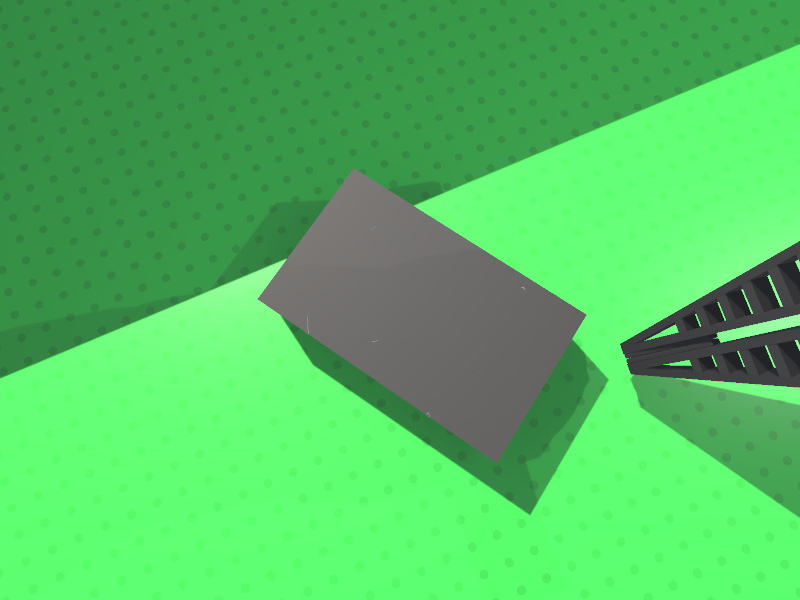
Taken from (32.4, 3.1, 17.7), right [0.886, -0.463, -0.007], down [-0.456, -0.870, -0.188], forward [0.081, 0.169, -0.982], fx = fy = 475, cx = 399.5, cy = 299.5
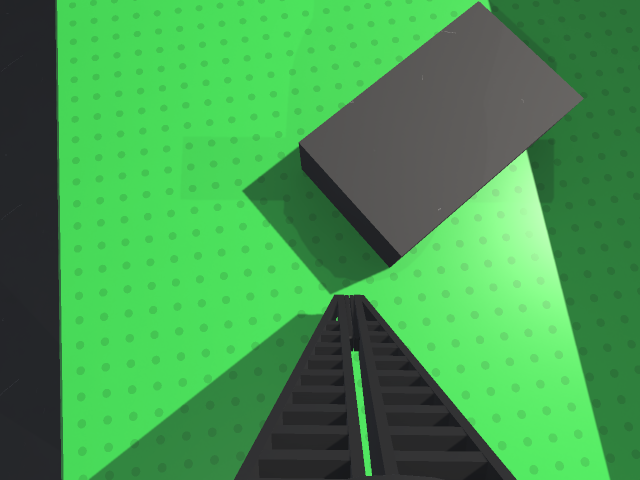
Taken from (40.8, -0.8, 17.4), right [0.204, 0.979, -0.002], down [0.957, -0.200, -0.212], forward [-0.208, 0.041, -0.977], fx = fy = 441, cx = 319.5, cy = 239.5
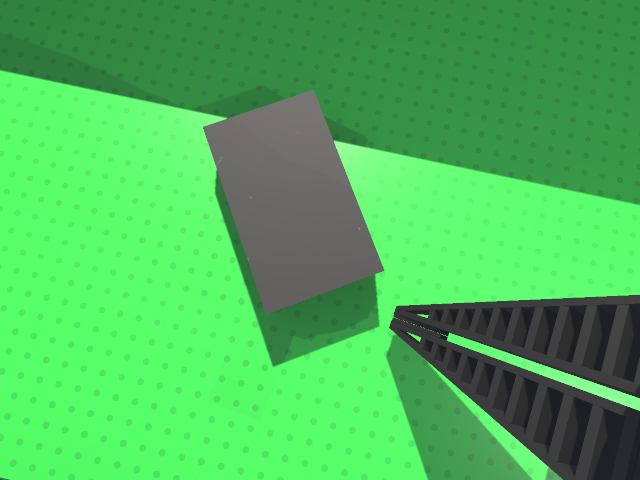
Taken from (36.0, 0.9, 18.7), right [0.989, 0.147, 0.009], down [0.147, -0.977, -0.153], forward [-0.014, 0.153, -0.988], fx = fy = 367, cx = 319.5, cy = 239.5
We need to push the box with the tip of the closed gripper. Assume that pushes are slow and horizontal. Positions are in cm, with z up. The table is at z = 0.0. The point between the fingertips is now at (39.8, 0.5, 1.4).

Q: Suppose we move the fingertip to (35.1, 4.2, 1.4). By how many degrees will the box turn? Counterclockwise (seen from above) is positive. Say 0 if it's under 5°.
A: 0

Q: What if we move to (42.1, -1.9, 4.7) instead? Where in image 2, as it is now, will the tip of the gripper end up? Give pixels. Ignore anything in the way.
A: (291, 393)

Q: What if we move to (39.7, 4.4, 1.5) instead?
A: (454, 276)
